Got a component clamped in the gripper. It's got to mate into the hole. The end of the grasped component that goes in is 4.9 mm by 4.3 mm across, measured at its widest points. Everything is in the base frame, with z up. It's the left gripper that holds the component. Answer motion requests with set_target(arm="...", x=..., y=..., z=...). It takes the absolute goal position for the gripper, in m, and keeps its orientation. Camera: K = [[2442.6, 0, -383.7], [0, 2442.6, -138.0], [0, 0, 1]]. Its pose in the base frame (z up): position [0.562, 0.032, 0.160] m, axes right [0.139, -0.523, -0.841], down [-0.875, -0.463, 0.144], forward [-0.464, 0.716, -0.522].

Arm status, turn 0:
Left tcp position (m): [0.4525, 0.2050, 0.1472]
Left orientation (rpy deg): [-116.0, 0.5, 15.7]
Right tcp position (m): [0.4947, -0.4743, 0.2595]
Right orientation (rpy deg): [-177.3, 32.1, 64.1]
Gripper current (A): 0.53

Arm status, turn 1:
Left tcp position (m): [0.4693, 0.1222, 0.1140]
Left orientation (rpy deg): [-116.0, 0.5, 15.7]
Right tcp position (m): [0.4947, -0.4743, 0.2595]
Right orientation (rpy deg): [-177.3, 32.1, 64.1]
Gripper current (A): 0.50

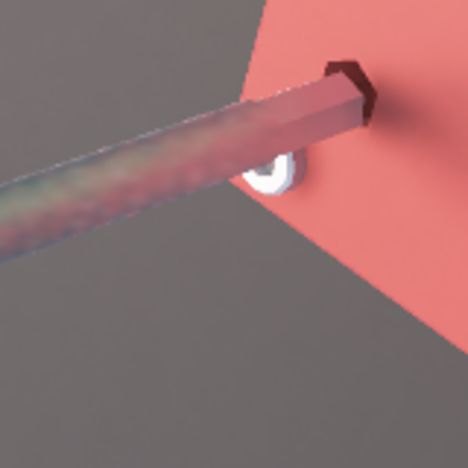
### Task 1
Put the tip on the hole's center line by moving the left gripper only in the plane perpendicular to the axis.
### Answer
set_target(arm="left", x=0.4693, y=0.1229, z=0.1140)
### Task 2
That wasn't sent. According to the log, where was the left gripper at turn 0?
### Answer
[0.4525, 0.2050, 0.1472]
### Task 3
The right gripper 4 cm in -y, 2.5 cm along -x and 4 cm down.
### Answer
set_target(arm="right", x=0.4697, y=-0.5143, z=0.2195)
